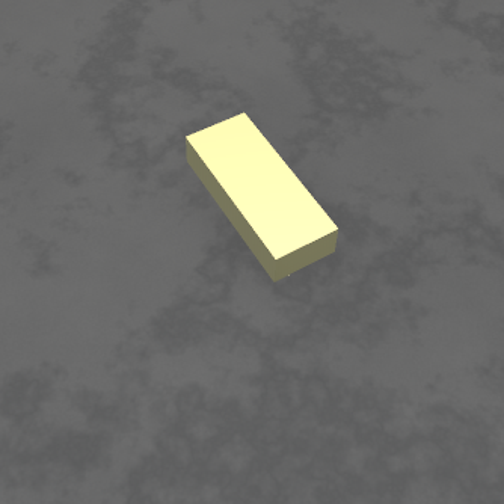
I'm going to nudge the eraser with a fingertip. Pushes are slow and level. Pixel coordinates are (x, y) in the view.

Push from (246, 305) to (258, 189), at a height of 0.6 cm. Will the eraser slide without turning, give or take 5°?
No
